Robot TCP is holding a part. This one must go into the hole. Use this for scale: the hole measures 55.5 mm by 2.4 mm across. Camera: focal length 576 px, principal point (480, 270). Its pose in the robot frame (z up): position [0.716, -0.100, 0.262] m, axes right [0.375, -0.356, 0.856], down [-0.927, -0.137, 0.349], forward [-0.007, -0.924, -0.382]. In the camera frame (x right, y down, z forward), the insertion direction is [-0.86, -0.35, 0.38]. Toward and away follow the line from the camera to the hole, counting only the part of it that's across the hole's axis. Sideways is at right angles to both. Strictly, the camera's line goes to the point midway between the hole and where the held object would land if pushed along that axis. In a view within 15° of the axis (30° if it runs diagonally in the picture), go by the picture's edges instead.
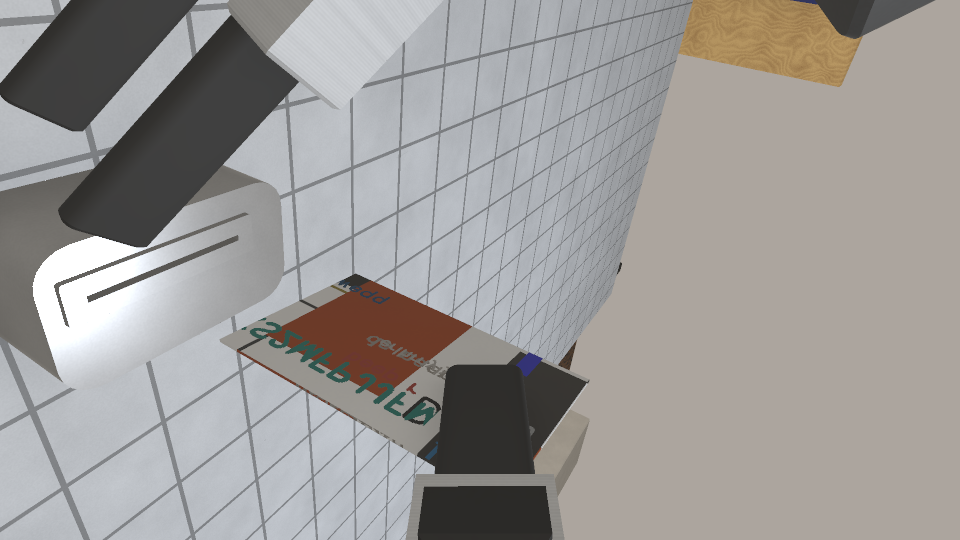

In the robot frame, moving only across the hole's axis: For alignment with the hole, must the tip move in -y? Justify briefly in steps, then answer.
Move down in the image ≈ 7.4 mm, along [-0.97, 0.24, 0.00]
Move away from the camera ≈ 3.0 mm, along [-0.24, -0.97, 0.00]
y: 7.4 × 0.24 + 3.0 × -0.97 = -1.1 mm
Answer: yes
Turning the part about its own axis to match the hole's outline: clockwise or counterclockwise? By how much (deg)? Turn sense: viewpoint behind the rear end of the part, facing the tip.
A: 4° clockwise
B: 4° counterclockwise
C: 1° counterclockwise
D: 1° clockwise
B
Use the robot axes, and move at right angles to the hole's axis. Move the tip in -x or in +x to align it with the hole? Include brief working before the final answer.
Move down in the image ≈ 7.4 mm, along [-0.97, 0.24, 0.00]
Move away from the camera ≈ 3.0 mm, along [-0.24, -0.97, 0.00]
x: 7.4 × -0.97 + 3.0 × -0.24 = -7.9 mm
Answer: -x
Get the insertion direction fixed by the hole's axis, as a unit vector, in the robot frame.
[0.00, 0.00, -1.00]
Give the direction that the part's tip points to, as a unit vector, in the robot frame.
[0.00, 0.00, -1.00]
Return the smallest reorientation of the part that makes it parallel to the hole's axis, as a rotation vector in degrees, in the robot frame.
[0, 0, 0]
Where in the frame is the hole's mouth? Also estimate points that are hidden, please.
(171, 265)
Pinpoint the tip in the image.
(295, 303)
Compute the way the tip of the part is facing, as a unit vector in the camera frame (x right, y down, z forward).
[-0.86, -0.35, 0.38]
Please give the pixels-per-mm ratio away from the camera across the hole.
2.4
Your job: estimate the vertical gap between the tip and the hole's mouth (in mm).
54.9
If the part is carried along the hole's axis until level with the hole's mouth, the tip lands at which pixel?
(176, 243)
